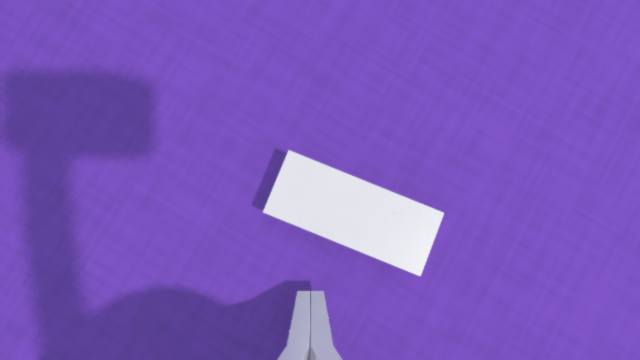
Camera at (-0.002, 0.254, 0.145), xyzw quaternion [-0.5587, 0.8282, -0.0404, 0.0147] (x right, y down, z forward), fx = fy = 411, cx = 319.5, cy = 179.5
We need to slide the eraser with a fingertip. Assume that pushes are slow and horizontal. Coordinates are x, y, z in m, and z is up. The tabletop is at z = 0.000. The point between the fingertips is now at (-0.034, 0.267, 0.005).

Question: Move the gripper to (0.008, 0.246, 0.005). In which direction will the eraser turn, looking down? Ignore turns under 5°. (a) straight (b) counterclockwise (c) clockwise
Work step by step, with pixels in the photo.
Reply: The push goes from (310, 317) to (319, 177).
In the photo, it goes mostly up.
The center of mass is at (352, 212).
The push's line passes left of the center of mass.
Pushing up, left of the center of mass, turns it clockwise.
Answer: c

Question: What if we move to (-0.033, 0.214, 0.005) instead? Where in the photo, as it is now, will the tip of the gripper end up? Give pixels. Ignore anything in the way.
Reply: (453, 253)

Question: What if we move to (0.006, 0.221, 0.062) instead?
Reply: (442, 115)

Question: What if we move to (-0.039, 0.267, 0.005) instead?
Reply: (315, 331)
